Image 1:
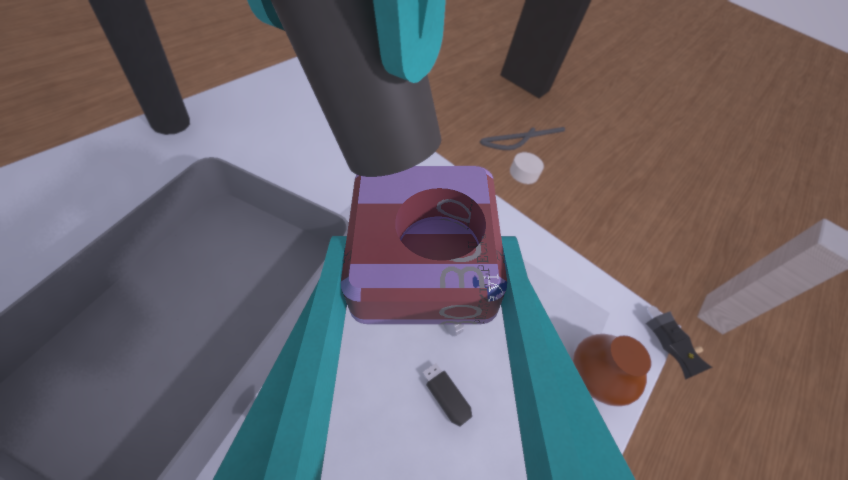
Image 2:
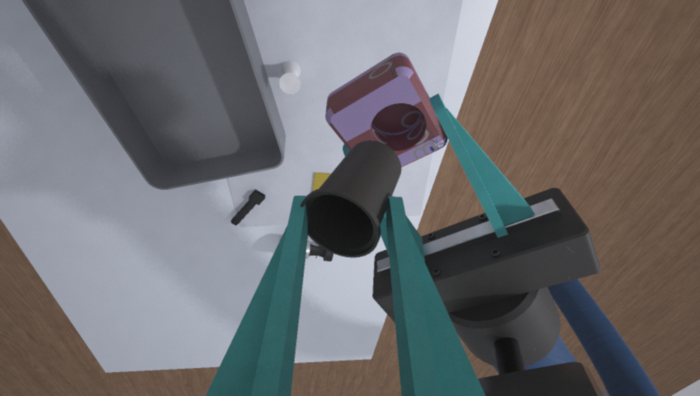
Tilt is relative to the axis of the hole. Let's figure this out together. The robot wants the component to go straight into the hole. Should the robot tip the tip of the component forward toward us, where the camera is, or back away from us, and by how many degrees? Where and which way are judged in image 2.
Forward toward us, 9 degrees.
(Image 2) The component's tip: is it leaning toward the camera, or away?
away
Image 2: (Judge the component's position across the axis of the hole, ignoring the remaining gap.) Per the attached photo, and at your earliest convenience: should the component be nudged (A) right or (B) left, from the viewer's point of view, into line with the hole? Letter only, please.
A
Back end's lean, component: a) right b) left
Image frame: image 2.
b
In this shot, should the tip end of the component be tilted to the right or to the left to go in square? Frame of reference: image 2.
It should be tilted to the left.
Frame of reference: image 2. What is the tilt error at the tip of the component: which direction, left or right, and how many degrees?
Right, 20°
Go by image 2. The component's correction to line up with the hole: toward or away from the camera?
Toward
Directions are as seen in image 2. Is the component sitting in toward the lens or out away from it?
out
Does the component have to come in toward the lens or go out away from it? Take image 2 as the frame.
in
